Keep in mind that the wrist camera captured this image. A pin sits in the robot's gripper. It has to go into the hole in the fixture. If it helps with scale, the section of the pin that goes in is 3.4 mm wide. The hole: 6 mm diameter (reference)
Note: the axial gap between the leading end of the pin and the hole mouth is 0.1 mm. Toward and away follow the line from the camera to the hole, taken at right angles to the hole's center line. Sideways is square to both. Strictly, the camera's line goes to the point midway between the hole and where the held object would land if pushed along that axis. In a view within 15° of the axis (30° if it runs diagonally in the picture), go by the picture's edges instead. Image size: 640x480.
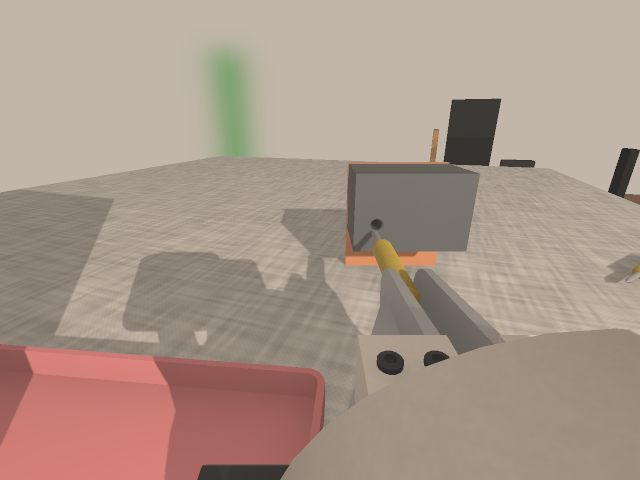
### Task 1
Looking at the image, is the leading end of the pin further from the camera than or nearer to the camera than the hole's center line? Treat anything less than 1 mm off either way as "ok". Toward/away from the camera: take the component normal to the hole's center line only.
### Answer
further

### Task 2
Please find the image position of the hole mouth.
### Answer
[376, 225]

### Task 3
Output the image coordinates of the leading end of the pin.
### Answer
[373, 230]

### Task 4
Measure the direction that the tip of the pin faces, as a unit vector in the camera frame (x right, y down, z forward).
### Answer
[0.00, -0.35, 0.94]

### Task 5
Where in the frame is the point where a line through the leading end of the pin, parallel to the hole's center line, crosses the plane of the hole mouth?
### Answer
[373, 230]
